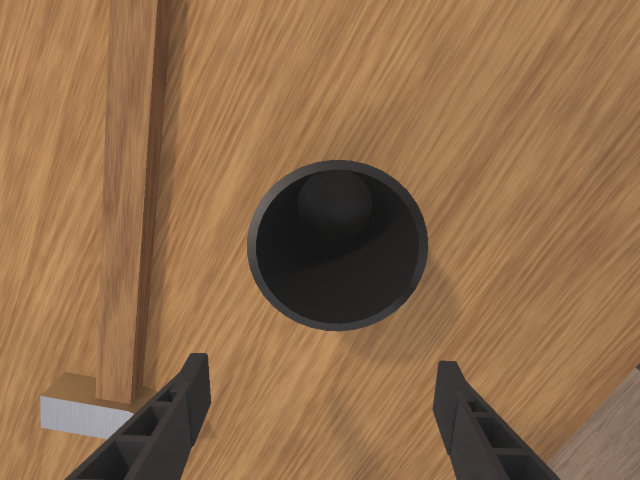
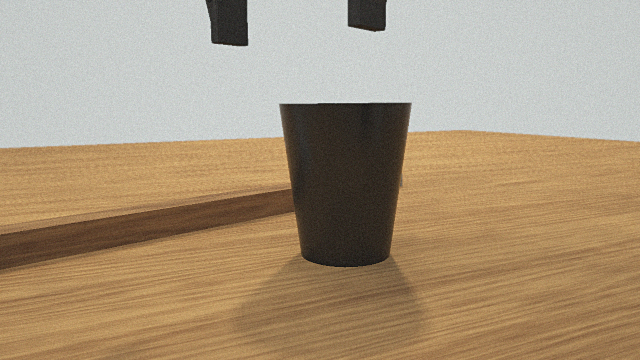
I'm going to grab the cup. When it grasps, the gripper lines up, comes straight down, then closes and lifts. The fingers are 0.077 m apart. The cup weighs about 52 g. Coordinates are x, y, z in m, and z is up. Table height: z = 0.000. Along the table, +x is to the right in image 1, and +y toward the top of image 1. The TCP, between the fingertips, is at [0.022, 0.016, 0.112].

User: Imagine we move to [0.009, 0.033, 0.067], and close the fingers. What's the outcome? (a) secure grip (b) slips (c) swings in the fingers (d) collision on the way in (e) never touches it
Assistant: d

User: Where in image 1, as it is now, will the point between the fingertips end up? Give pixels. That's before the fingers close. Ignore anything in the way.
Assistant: [292, 282]

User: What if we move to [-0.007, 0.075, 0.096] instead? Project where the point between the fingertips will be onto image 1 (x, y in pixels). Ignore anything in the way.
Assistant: [235, 202]

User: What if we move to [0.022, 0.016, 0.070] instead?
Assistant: [323, 322]

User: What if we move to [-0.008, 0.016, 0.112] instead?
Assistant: [233, 381]
